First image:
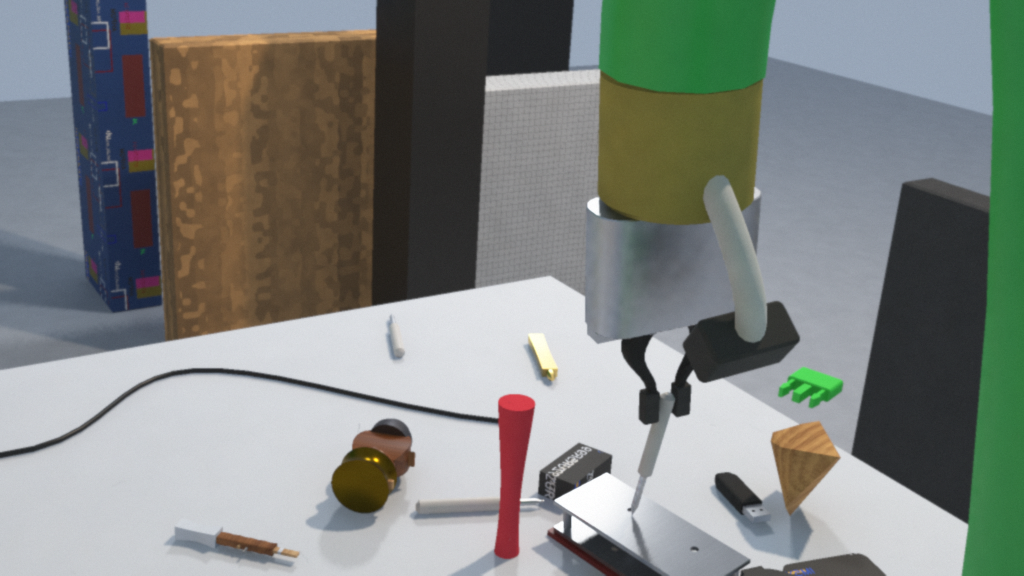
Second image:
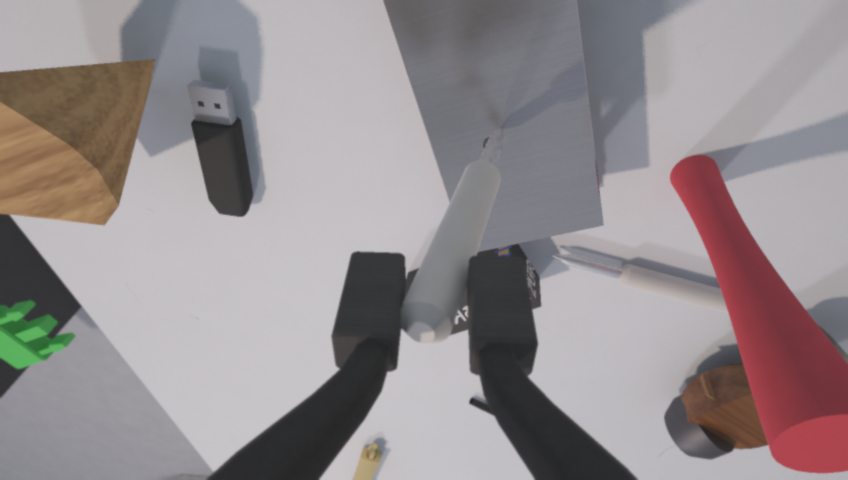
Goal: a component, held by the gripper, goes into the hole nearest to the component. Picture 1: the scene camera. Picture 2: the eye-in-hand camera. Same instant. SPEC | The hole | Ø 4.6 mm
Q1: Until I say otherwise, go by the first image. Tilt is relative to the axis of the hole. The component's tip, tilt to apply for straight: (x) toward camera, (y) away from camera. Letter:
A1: y
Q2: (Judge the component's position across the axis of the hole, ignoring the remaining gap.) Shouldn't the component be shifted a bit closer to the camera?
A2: No
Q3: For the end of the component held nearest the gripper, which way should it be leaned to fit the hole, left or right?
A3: left
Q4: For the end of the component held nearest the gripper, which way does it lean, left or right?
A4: right
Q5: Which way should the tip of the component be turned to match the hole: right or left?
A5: Right
